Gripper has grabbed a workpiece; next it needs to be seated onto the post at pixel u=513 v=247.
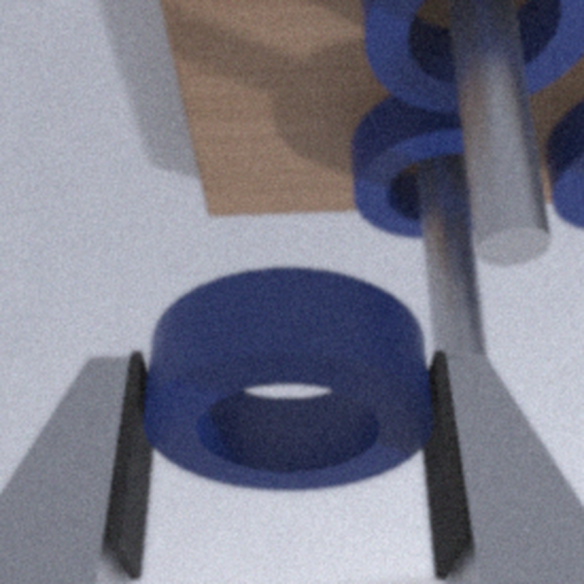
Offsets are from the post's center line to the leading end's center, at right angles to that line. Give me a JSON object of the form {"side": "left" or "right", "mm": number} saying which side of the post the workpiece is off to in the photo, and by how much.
{"side": "left", "mm": 26.5}
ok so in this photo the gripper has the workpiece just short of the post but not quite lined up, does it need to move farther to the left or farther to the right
farther to the right
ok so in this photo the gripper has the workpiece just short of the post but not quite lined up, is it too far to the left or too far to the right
too far to the left
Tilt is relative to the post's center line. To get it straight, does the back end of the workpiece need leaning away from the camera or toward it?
Away from the camera
